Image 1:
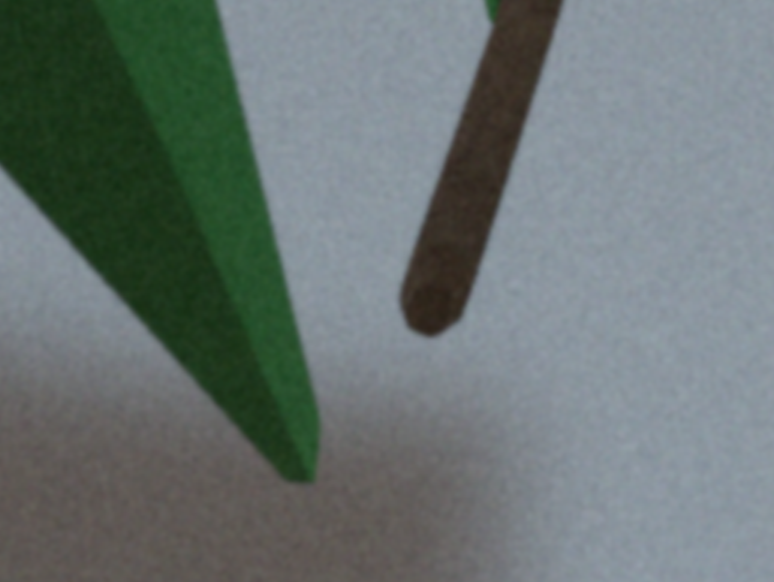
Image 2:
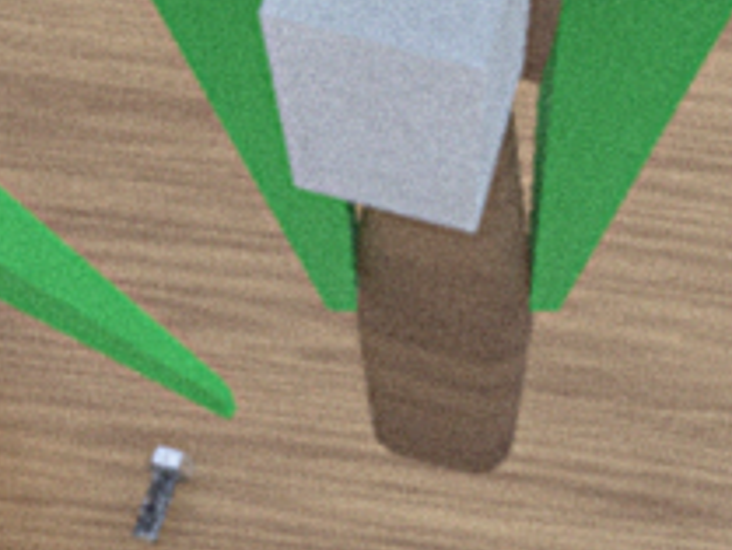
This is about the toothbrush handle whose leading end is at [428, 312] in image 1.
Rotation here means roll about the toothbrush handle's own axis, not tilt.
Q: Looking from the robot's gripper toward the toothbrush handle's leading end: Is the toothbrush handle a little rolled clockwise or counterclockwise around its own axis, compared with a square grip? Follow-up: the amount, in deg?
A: clockwise, 15°
